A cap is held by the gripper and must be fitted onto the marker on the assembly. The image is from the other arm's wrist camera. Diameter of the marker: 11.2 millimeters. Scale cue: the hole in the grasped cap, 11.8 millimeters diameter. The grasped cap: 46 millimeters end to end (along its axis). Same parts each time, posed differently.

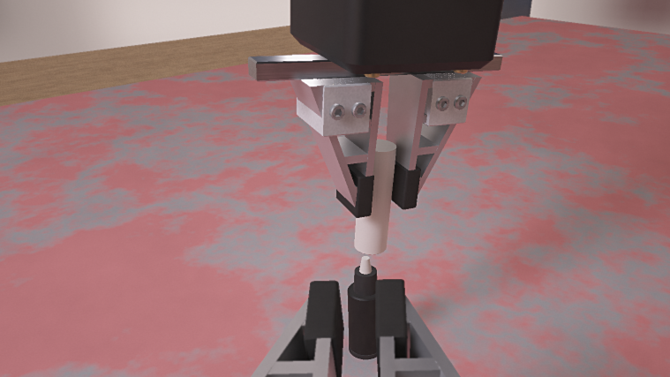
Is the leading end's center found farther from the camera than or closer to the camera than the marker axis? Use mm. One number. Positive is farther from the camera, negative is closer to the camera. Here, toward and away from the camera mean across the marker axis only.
-3.7

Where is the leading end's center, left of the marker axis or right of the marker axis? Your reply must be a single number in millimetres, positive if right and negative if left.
2.1

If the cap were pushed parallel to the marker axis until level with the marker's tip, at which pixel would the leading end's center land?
(370, 262)

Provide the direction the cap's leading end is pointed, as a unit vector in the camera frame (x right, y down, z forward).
[-0.09, 0.85, 0.51]

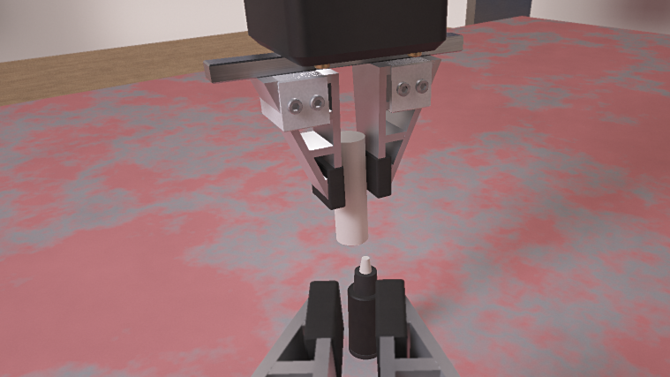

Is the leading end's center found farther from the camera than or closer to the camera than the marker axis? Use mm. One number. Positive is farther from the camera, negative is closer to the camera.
0.9

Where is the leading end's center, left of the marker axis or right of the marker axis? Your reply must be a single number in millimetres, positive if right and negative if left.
-5.6

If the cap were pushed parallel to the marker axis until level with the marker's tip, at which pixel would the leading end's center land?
(352, 257)

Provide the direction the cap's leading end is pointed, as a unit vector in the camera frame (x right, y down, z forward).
[0.01, 0.86, 0.51]

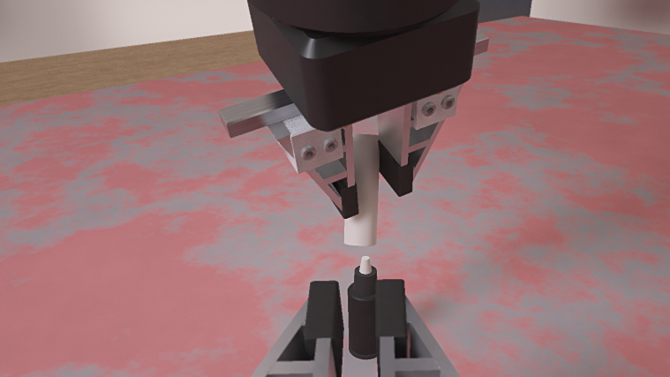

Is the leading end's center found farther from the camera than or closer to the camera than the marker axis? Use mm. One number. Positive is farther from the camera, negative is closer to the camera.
-3.9

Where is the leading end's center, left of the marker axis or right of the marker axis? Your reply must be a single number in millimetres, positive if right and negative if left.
-2.2

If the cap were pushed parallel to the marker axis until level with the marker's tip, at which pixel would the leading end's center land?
(360, 262)

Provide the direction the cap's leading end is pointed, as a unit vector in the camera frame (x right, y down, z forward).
[-0.04, 0.99, 0.16]

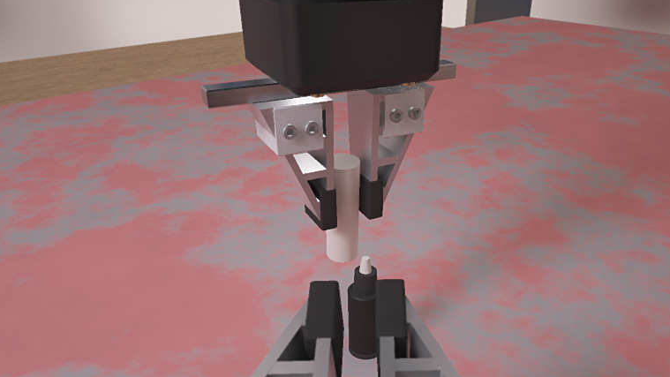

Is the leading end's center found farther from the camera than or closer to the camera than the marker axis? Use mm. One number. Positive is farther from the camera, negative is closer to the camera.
2.8

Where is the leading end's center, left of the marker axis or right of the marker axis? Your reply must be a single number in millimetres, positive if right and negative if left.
-10.1

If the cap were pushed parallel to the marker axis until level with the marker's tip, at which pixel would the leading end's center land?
(342, 255)

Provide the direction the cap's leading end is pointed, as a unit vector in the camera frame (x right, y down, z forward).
[-0.05, 0.80, 0.59]

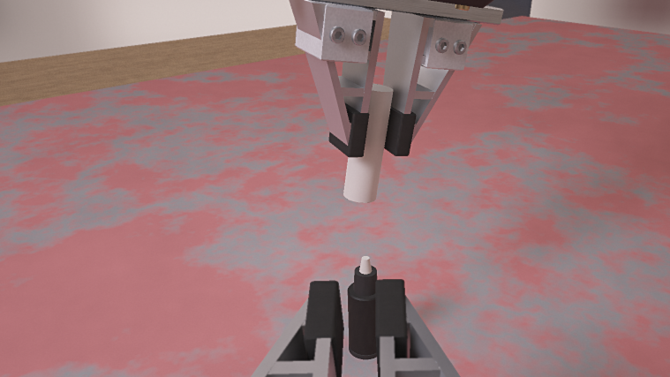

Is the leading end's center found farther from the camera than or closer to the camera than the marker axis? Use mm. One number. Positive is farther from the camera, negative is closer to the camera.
3.9

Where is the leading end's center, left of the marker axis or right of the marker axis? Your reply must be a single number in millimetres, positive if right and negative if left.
-2.3

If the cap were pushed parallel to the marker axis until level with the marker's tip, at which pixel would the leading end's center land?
(360, 253)

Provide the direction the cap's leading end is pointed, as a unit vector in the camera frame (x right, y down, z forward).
[-0.15, 0.88, 0.46]

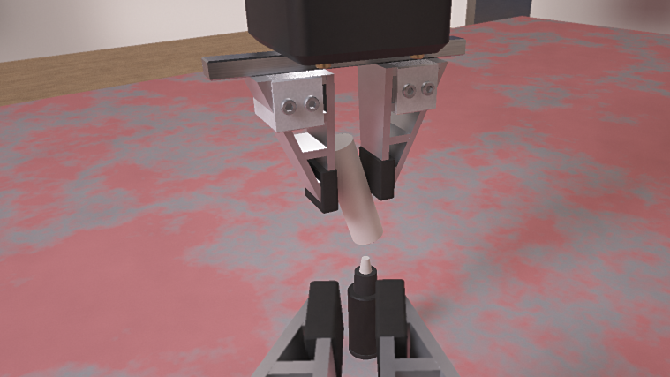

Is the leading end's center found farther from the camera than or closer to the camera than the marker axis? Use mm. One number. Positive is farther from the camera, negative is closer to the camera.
1.0

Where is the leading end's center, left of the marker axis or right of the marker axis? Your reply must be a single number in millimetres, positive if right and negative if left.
1.1

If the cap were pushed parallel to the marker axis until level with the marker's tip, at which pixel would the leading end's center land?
(368, 256)

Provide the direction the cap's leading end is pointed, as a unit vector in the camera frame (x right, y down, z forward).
[0.25, 0.76, 0.60]

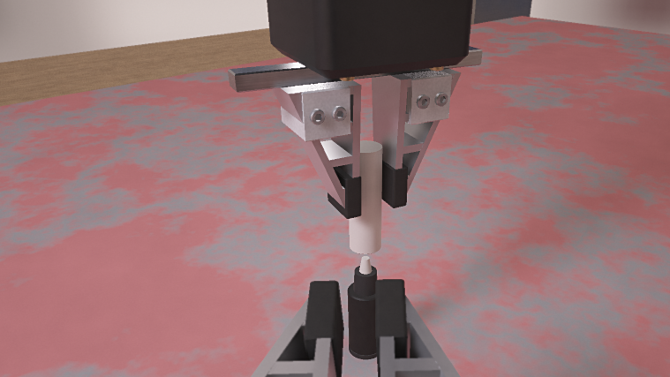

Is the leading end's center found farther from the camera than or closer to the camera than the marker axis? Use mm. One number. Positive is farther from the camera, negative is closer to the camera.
0.0

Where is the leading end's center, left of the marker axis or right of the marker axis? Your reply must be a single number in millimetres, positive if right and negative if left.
0.0

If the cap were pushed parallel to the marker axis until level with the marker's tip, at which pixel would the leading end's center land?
(365, 257)

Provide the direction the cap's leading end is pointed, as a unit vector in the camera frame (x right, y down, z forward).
[-0.02, 0.86, 0.51]

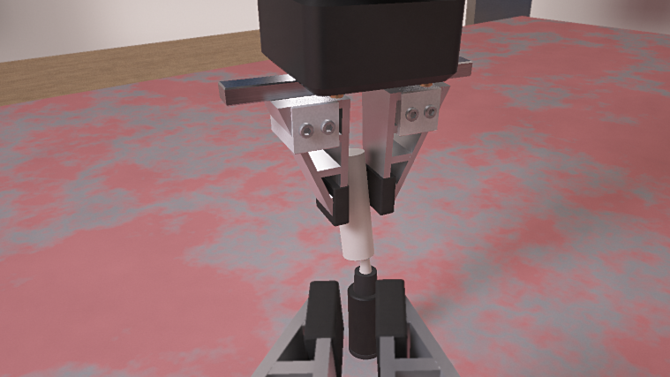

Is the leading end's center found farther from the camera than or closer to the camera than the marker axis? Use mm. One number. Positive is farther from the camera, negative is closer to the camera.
-0.2

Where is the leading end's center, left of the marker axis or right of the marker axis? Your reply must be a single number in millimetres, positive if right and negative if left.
-2.9

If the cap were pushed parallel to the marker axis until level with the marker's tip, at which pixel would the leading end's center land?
(358, 258)

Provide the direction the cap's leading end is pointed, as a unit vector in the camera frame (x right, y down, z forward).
[0.08, 0.91, 0.40]
